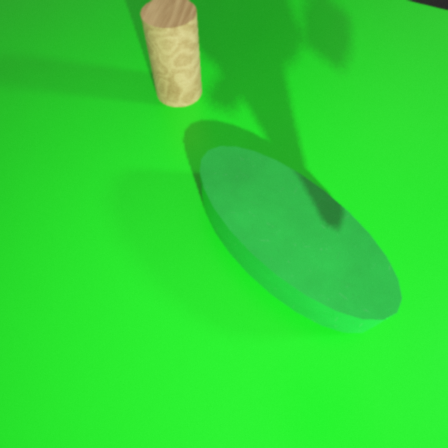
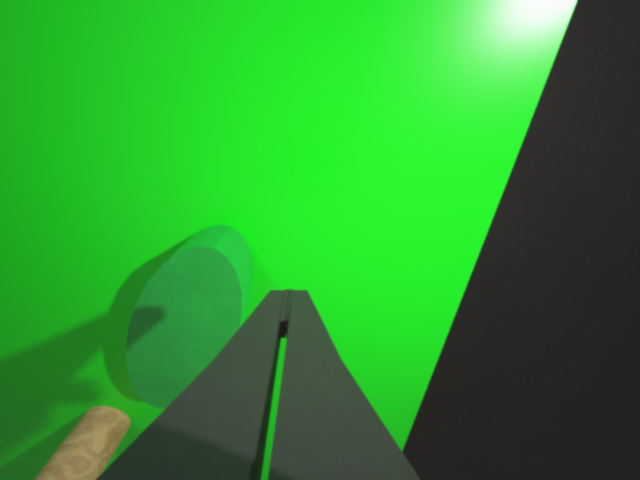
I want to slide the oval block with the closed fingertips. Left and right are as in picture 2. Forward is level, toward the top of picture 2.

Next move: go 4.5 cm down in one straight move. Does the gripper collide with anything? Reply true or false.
false
